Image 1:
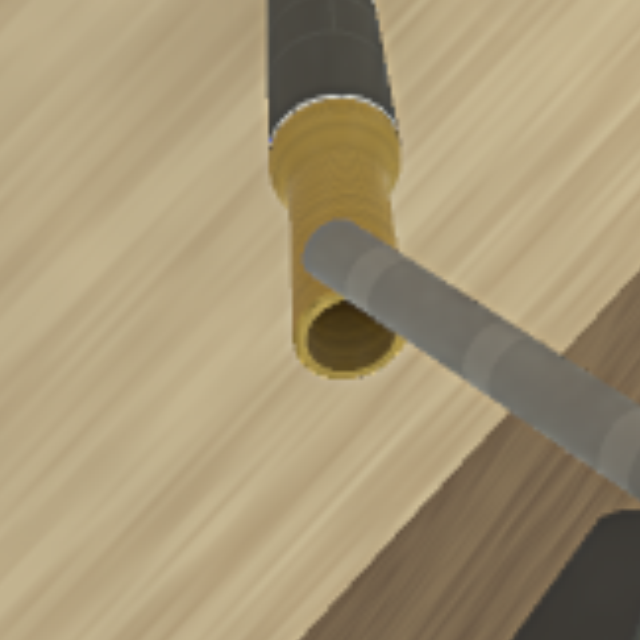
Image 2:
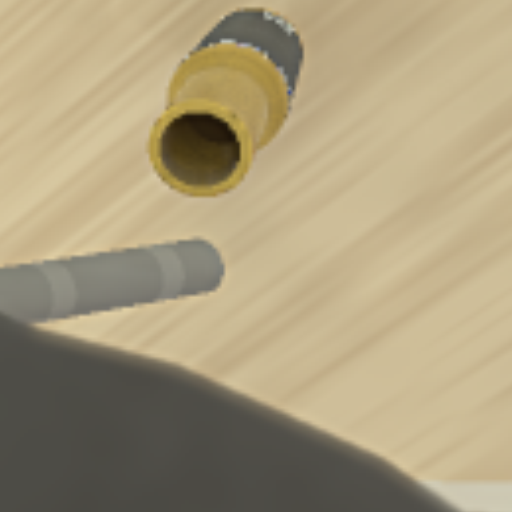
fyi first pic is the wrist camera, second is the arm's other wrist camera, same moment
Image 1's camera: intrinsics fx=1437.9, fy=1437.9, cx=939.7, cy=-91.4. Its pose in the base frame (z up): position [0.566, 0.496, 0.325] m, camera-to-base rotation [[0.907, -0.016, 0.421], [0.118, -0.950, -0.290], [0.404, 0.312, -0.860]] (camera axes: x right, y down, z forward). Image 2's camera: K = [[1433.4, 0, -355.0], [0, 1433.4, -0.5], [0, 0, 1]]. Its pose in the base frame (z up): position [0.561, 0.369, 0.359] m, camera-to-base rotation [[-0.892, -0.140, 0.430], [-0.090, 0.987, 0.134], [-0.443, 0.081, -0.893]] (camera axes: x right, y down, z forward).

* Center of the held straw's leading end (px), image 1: (331, 247)
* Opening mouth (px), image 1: (352, 335)
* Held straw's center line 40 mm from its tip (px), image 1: (604, 428)
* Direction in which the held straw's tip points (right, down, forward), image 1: [-0.81, -0.26, 0.53]
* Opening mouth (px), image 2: (199, 149)
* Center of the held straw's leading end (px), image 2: (200, 265)
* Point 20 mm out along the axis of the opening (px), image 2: (180, 183)
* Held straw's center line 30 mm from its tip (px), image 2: (19, 295)
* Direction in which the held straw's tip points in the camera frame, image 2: [0.83, 0.00, 0.55]
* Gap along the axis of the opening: 3.3 mm
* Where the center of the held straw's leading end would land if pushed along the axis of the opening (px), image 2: (203, 258)
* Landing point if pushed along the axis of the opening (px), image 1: (329, 230)
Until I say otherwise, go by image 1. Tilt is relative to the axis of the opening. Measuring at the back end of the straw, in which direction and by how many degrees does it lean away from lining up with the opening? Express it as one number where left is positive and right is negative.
-30°
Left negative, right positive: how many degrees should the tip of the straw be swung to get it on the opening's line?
30°
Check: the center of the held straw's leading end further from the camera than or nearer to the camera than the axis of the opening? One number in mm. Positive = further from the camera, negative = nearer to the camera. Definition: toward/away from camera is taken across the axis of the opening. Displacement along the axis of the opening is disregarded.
-12.8
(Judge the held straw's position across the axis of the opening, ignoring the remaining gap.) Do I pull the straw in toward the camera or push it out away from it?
Push it out away from the camera, 12.8 mm.
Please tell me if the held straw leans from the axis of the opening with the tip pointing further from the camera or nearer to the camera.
Nearer
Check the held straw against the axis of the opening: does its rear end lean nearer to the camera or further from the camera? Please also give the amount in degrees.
Further, 2°
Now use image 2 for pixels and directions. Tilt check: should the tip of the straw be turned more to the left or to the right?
left
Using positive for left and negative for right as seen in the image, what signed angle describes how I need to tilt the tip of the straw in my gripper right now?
30°
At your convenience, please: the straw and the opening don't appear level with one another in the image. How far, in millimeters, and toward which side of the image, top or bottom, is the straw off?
Toward the bottom, 12.8 mm
